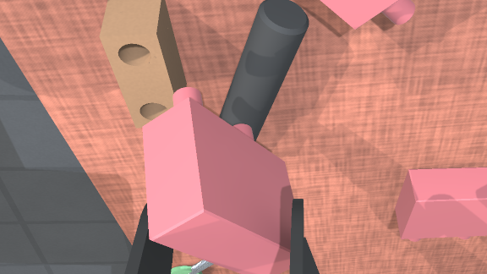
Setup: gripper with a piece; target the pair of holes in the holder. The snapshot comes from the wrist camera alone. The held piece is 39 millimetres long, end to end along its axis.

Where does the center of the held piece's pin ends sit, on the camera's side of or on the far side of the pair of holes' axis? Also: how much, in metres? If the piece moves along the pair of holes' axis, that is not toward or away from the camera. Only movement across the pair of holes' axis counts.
Far side, 0.005 m
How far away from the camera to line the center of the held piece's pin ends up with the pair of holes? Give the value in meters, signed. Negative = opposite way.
-0.005
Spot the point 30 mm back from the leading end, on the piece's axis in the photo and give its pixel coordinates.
(231, 216)
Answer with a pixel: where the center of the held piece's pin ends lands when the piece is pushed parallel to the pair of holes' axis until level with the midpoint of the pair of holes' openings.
(214, 105)
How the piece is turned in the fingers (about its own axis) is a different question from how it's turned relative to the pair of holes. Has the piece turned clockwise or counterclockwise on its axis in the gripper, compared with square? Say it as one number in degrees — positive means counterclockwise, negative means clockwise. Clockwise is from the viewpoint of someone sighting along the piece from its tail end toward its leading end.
+31.6
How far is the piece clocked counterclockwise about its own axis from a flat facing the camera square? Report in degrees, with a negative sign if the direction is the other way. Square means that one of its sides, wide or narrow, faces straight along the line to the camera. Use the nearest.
+33.6
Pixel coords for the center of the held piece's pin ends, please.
(214, 113)
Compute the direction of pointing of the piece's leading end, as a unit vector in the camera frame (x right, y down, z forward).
[-0.23, -0.76, 0.61]
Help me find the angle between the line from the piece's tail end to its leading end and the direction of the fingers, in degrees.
13.4 degrees
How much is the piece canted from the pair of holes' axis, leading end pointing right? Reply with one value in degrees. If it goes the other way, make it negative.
-8.8
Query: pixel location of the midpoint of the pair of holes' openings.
(145, 85)
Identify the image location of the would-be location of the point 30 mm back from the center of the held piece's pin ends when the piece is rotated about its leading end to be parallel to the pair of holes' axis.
(209, 218)
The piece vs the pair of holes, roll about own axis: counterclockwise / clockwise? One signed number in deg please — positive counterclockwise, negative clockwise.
+31.7
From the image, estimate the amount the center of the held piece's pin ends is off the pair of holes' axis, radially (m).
0.018 m
